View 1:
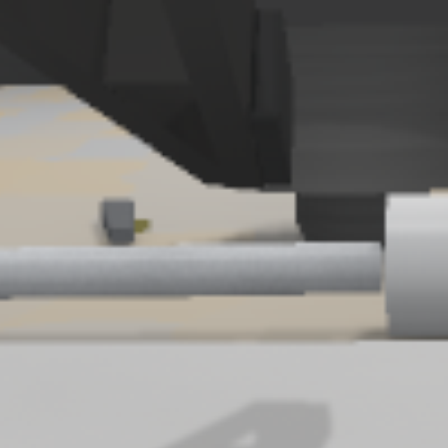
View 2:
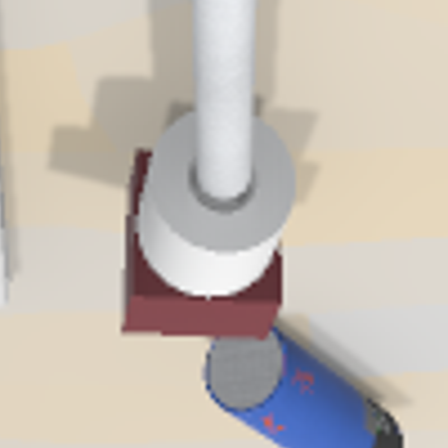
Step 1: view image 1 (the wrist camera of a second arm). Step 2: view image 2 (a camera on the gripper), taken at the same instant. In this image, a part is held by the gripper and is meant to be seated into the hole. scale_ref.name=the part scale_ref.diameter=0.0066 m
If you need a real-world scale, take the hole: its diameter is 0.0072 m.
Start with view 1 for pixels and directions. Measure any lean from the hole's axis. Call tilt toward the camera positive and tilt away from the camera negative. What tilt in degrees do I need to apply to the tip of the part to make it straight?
+8°
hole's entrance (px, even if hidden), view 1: (389, 265)
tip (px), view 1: (381, 266)
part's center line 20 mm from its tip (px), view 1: (225, 270)
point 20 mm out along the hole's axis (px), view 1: (235, 265)
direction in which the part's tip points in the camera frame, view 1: [1.00, -0.02, 0.08]
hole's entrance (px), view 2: (222, 177)
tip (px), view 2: (224, 172)
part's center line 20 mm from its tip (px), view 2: (224, 98)
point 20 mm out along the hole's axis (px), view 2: (246, 104)
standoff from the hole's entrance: 1 mm
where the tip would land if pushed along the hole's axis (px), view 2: (222, 175)
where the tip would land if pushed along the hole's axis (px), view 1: (389, 266)
